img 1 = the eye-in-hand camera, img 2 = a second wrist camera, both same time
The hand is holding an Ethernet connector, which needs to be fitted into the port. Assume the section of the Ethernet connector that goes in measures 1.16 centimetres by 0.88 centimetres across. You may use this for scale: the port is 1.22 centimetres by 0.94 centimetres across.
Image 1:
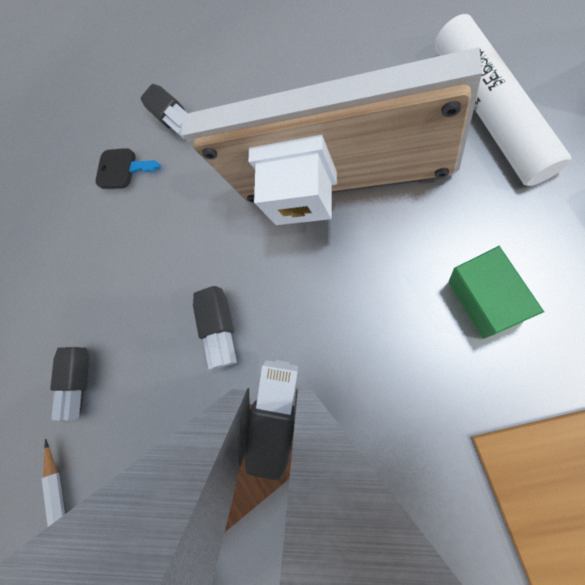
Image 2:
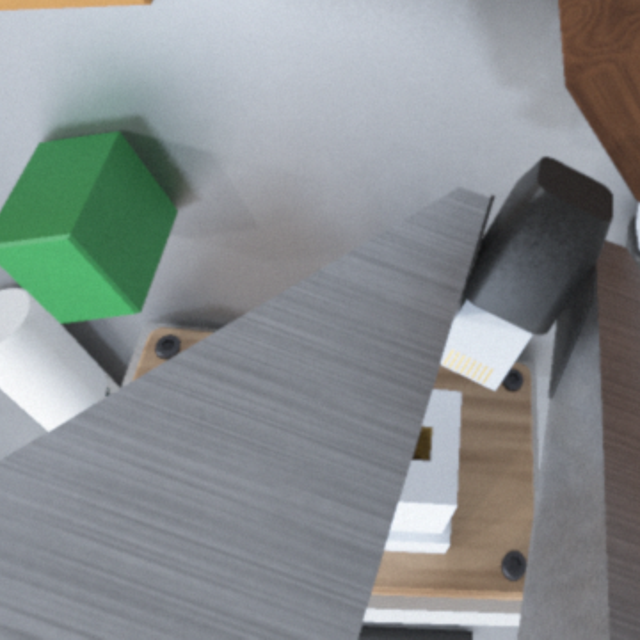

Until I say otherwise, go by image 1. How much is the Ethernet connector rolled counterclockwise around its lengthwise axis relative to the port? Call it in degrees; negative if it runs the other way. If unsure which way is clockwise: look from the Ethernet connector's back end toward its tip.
-15
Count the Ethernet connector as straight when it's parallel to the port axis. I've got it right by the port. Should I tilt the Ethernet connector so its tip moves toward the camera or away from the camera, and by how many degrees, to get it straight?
Tip away from the camera, 18°
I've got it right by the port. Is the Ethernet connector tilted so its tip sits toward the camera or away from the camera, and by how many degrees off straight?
Tip toward the camera, 18°
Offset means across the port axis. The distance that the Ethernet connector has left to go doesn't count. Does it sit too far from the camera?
No.
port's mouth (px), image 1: (294, 211)
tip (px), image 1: (280, 365)
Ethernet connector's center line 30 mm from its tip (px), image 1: (268, 449)
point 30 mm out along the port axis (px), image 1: (294, 286)
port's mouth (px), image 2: (404, 441)
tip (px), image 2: (465, 360)
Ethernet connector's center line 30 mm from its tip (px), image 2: (552, 225)
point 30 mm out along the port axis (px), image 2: (431, 376)
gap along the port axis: 59 mm
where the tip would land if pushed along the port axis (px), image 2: (402, 500)
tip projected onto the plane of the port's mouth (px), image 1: (283, 199)
